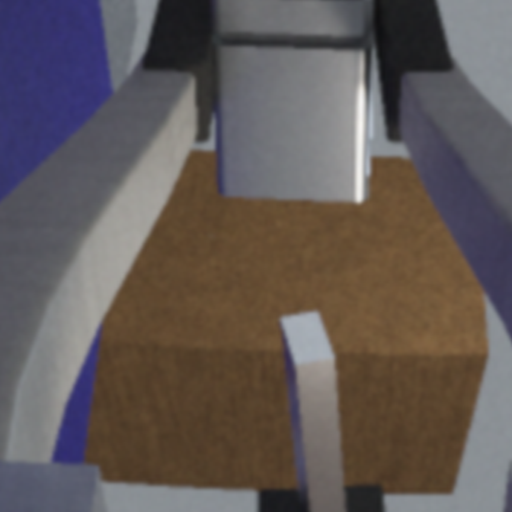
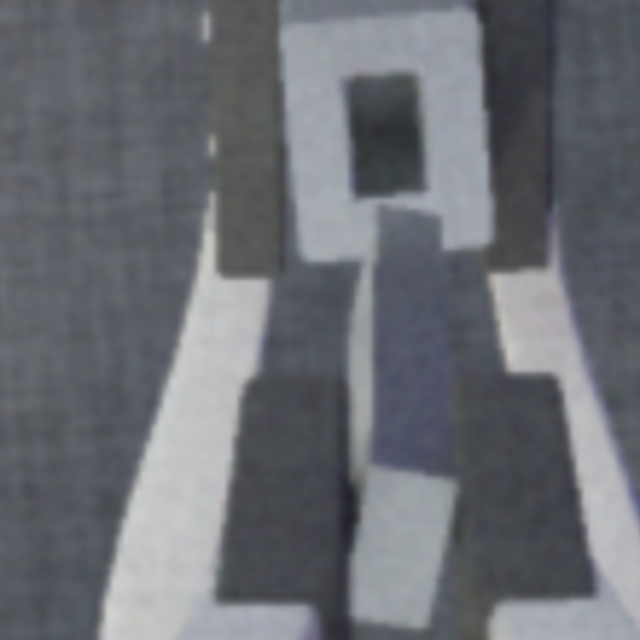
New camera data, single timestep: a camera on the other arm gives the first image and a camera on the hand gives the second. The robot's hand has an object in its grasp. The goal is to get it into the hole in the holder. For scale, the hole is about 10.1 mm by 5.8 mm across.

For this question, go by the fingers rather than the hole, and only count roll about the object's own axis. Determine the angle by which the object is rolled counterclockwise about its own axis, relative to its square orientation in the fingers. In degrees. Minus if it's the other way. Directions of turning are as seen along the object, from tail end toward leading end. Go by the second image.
-12
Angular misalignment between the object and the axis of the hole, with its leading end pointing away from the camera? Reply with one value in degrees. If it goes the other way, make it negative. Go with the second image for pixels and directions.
2
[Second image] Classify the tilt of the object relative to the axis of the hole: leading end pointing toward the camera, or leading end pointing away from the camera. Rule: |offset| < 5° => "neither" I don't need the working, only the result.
neither
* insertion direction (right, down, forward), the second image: [-0.19, -0.39, 0.90]
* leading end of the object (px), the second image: (395, 268)
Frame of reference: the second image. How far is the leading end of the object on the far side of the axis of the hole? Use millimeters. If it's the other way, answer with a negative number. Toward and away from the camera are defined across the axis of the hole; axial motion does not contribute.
1
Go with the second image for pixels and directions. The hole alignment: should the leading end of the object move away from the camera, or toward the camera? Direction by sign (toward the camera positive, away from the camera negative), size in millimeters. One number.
1
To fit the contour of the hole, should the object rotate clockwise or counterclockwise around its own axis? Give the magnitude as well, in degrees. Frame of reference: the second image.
counterclockwise, 16°
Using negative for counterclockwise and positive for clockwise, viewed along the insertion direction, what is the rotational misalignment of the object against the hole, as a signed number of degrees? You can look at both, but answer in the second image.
+16°
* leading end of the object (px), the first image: (306, 337)
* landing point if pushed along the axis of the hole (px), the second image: (379, 148)
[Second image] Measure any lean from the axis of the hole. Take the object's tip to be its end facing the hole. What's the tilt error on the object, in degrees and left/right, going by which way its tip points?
3° right
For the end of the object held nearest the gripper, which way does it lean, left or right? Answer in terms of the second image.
left
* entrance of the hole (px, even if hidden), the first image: (298, 149)
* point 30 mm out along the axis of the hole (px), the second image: (408, 278)
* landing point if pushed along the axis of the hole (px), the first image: (304, 154)
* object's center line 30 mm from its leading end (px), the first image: (321, 499)
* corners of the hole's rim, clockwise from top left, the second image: (345, 79), (420, 72), (429, 194), (356, 201)
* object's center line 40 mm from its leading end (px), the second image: (398, 526)
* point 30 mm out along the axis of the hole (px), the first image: (301, 357)
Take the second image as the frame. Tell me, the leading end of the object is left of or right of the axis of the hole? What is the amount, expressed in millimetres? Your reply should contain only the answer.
left, 1 mm
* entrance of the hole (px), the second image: (387, 137)
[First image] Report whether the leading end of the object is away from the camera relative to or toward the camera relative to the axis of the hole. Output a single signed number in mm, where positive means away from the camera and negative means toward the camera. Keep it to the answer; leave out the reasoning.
-1
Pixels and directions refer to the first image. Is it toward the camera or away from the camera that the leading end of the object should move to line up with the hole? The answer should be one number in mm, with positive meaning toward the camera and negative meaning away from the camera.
-1
